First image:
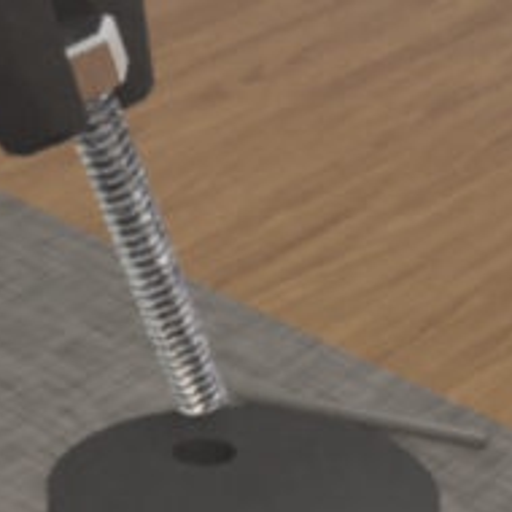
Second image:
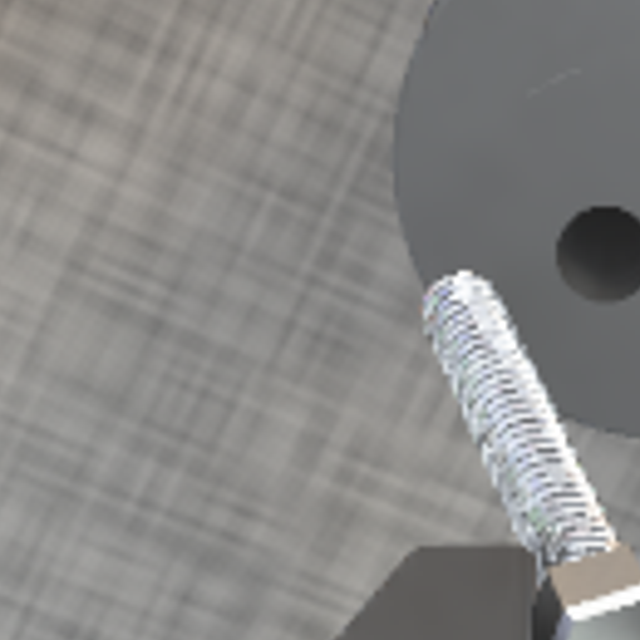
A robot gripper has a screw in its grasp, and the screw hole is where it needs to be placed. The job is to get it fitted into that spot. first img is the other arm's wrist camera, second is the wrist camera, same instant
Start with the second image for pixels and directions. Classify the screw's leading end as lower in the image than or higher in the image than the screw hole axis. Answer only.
lower

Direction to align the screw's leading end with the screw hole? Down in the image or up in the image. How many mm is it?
up, 3 mm

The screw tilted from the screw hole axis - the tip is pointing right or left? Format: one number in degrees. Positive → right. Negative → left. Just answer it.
-16

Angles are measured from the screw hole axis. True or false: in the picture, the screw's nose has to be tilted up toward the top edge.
False

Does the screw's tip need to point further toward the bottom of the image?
Yes

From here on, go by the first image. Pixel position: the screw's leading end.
x=203, y=402

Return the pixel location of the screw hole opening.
x=203, y=451

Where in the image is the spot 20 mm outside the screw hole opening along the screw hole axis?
x=207, y=240

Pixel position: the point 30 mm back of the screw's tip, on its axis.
x=95, y=120

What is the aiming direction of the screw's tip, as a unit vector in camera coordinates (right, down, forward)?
[0.27, 0.70, 0.66]

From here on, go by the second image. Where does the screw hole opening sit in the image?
x=605, y=254

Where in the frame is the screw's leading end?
x=459, y=305

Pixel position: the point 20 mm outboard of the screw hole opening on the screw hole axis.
x=602, y=344

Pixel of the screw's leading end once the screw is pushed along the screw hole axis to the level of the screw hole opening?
x=460, y=301

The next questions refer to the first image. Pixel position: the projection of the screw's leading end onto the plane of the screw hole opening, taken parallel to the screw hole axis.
x=202, y=411

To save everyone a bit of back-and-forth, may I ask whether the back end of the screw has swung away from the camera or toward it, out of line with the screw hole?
Toward

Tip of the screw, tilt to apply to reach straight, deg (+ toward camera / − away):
11°

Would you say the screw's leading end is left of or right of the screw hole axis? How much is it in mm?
0 mm

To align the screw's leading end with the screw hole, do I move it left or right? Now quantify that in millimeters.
0 mm

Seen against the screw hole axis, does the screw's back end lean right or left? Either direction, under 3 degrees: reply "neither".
left

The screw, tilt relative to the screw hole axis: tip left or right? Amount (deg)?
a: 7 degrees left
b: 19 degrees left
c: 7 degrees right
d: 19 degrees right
d
